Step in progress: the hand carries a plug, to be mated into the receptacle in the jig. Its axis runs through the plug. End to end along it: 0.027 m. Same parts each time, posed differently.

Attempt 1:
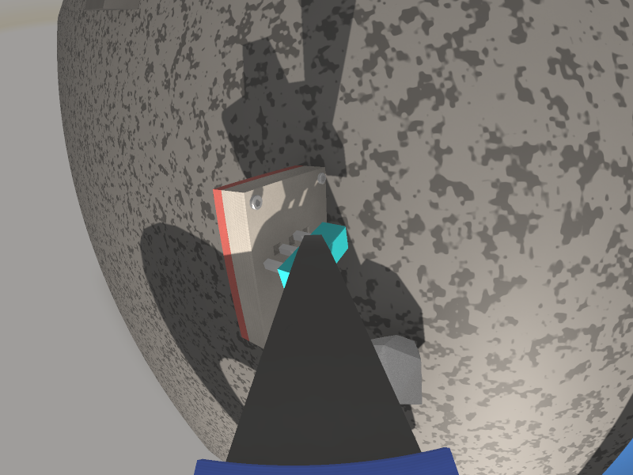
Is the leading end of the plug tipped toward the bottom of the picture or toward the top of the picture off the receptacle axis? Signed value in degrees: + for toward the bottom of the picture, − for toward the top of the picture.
0

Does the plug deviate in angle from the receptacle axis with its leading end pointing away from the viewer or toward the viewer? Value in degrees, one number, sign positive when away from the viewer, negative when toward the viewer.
0

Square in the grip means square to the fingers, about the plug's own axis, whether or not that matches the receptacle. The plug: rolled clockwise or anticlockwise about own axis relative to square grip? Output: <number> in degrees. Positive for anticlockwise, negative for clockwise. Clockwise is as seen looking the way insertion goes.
14

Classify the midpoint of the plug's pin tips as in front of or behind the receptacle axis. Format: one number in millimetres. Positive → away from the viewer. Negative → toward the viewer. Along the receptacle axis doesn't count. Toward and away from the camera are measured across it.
-8.5

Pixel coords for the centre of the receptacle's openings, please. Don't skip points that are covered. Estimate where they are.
(292, 240)

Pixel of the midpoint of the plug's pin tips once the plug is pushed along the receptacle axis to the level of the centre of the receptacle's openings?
(280, 248)

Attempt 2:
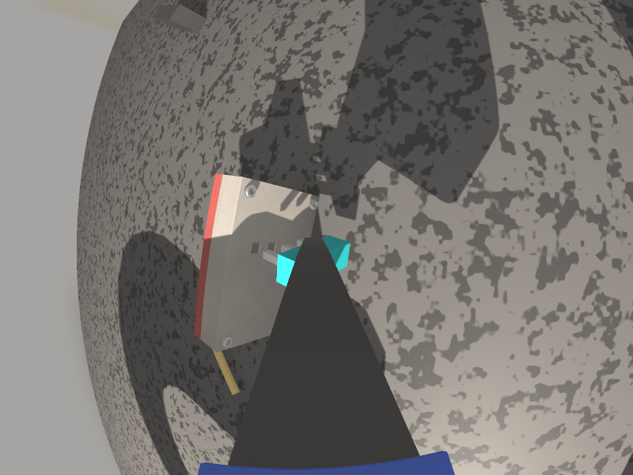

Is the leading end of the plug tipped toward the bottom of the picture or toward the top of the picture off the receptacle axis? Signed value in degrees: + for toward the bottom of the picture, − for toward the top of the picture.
-3

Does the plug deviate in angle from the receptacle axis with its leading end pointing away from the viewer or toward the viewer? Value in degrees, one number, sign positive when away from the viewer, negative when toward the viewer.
0

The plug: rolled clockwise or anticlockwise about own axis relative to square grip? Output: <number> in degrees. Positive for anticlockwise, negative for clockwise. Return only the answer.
-7

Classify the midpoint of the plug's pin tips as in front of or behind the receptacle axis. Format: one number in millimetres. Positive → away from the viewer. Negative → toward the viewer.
-4.5

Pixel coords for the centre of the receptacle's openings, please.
(272, 248)

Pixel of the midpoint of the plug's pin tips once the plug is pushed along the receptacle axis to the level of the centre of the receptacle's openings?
(268, 242)

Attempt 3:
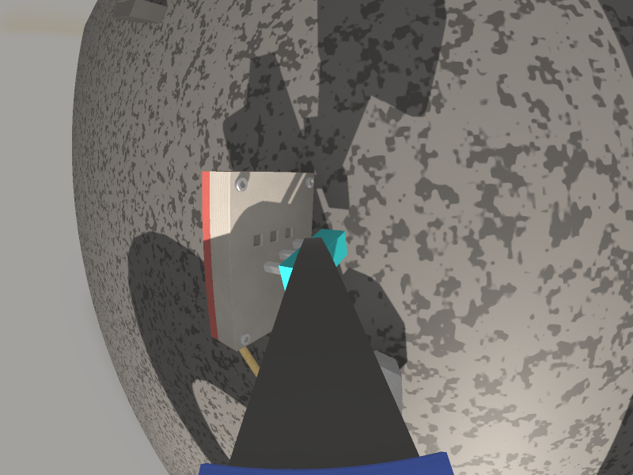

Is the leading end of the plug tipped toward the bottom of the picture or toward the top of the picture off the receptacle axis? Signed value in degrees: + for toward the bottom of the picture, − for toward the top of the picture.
5

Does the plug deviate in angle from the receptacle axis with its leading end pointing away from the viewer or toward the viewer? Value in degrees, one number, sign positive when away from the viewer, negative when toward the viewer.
-1

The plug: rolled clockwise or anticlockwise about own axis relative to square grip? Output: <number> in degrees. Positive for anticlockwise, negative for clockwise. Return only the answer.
5

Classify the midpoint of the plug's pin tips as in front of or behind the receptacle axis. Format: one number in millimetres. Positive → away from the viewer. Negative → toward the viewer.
-0.6

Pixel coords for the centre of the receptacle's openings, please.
(274, 236)

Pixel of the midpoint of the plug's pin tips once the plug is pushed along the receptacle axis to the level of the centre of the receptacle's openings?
(270, 251)

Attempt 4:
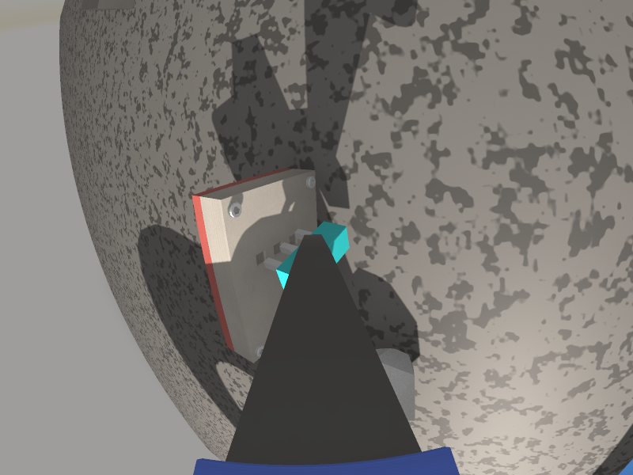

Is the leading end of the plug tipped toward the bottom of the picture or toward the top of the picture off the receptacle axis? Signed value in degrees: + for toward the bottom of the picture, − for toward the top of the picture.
-2

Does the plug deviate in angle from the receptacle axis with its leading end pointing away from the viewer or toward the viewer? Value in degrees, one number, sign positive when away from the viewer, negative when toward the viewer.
1

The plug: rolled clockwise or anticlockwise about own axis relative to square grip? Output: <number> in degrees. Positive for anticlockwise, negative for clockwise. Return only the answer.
16

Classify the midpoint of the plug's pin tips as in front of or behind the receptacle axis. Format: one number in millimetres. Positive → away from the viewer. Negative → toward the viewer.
2.1

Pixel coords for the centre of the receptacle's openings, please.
(278, 249)

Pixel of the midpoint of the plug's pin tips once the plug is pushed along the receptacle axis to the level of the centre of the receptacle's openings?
(281, 247)

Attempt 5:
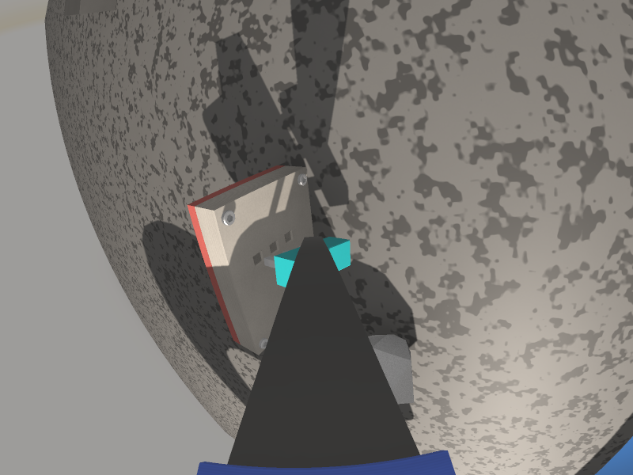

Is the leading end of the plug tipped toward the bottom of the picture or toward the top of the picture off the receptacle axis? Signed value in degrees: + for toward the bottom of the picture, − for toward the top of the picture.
2

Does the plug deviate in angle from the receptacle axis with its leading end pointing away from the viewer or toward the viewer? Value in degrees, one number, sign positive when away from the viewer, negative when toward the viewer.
9

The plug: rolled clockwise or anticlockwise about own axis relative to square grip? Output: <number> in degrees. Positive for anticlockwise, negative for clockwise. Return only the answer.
-6

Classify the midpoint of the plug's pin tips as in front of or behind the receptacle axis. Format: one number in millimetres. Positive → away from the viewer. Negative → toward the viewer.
2.3

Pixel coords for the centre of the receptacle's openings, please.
(274, 247)

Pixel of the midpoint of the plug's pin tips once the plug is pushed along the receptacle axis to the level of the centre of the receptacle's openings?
(276, 251)

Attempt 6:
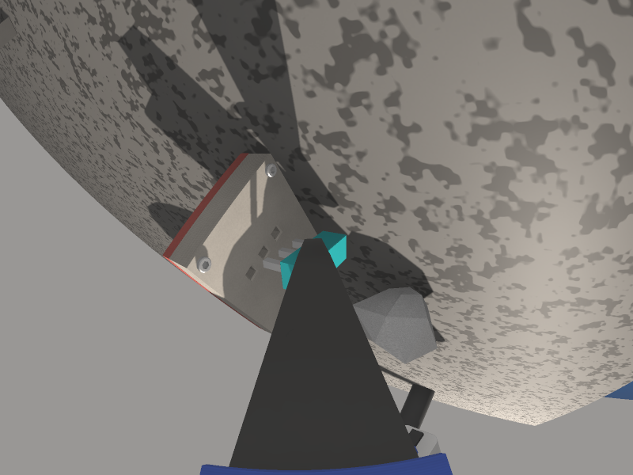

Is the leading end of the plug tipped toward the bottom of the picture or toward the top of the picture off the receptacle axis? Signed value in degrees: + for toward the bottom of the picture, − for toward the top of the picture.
3

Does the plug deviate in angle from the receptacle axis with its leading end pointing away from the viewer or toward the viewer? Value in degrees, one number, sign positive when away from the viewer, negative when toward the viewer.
-4

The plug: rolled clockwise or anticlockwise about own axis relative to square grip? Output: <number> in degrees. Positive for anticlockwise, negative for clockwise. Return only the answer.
0

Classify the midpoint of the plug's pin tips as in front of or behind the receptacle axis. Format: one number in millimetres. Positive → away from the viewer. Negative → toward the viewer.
5.5

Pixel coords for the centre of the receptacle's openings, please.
(264, 252)

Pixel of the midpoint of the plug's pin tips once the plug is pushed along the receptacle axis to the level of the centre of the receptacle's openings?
(272, 249)

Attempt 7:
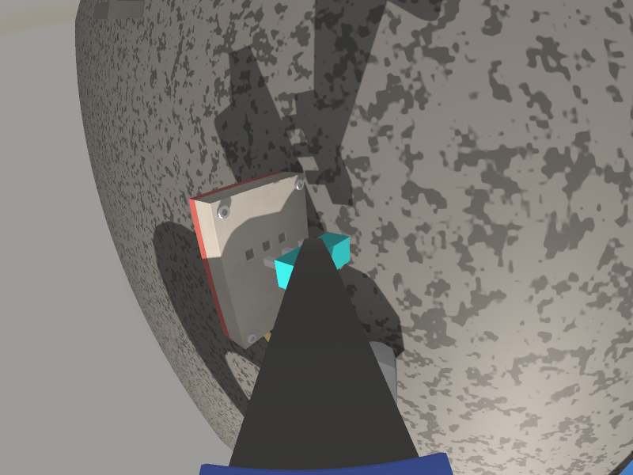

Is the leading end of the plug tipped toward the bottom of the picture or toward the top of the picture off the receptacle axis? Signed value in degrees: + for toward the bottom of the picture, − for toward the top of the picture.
1

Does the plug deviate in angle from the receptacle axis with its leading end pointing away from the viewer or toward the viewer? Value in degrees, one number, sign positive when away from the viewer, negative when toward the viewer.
3

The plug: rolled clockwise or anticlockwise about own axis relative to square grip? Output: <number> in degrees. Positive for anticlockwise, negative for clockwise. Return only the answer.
0

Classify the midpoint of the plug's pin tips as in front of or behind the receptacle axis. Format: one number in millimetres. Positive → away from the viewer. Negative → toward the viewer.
-2.3

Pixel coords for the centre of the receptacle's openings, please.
(267, 246)

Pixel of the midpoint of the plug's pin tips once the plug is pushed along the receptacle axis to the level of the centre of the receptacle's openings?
(264, 244)

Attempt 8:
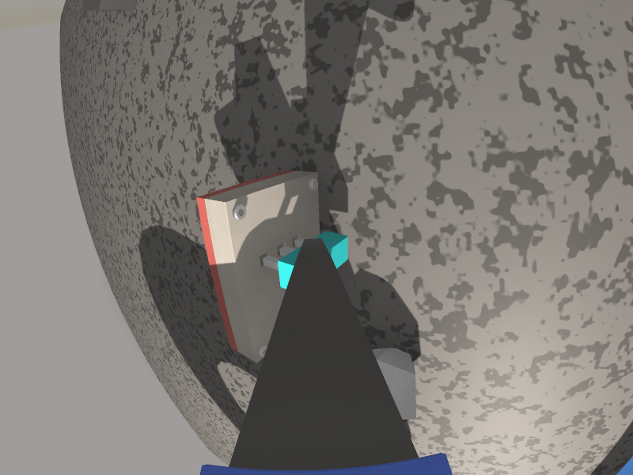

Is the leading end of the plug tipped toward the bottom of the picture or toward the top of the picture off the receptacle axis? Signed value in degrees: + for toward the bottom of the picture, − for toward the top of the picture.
0

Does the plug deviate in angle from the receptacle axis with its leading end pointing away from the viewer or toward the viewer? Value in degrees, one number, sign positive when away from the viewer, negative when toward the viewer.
0

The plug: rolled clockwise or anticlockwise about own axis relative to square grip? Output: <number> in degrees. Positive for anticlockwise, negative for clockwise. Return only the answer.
0

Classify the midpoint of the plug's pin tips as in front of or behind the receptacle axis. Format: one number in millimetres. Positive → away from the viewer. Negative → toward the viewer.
0.0

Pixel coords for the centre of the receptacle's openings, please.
(281, 250)

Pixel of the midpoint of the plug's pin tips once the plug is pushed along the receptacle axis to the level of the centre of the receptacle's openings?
(281, 250)
